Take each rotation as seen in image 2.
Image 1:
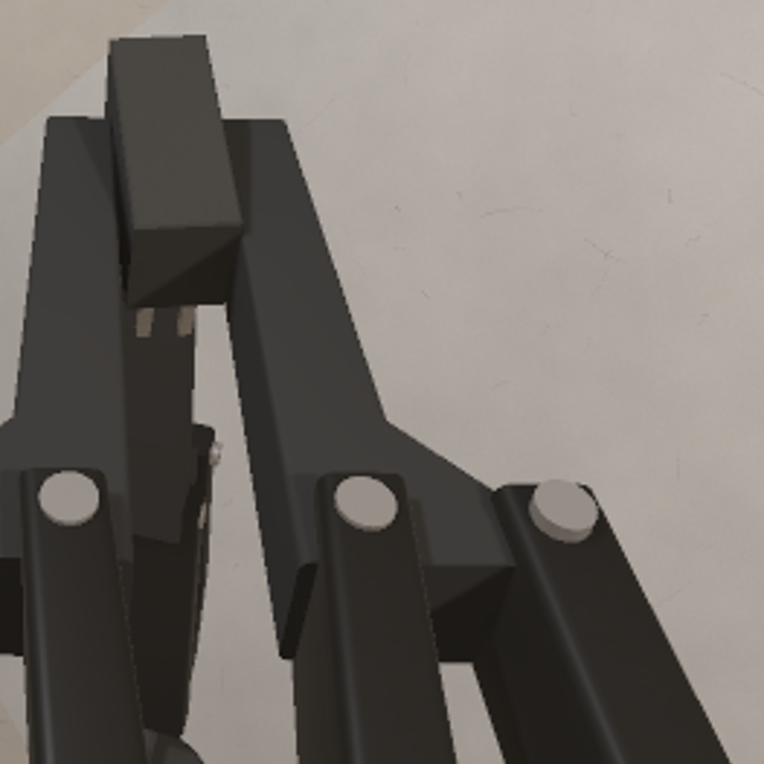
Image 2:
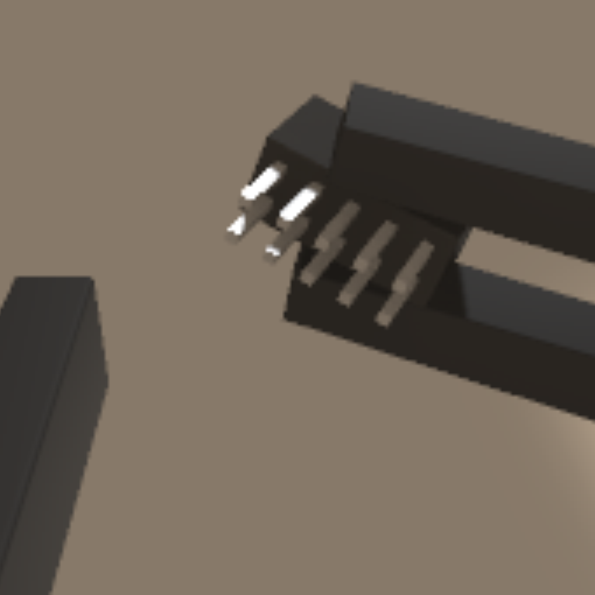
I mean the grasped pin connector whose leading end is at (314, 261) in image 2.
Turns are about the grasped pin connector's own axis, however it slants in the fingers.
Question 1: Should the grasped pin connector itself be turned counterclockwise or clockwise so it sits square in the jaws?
Counterclockwise
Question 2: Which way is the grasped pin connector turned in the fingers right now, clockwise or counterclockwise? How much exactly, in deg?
5 deg clockwise
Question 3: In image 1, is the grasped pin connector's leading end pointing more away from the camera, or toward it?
Away
